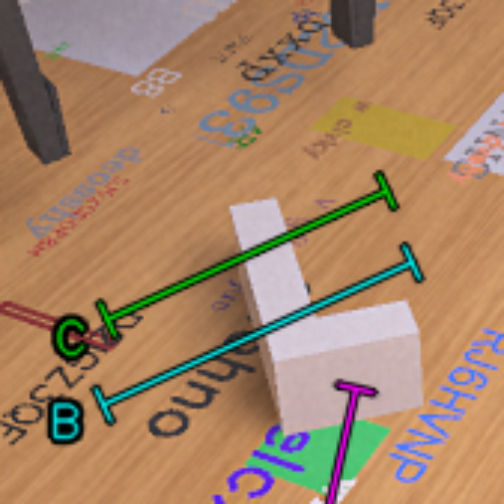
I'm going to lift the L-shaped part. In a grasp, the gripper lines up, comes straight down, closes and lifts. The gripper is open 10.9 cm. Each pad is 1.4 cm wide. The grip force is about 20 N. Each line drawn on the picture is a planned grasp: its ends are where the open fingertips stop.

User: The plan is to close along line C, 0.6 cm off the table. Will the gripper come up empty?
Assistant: Yes
